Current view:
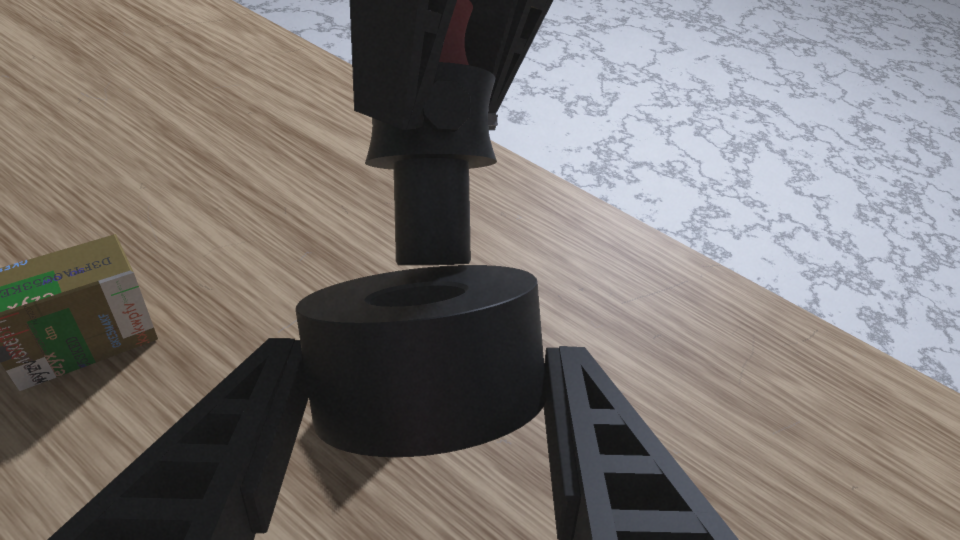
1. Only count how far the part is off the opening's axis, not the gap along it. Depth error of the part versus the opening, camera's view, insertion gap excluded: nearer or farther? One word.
farther
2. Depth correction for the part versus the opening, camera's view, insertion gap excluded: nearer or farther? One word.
nearer
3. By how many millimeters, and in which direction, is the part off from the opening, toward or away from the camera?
18.6 mm away from the camera
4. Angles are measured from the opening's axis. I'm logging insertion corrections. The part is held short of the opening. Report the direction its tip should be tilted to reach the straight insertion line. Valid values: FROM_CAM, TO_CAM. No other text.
FROM_CAM
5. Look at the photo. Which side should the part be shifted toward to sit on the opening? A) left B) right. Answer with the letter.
A
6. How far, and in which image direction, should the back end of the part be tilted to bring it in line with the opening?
5° to the left
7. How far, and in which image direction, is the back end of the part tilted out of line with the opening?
5° to the right
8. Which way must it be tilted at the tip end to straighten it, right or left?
right
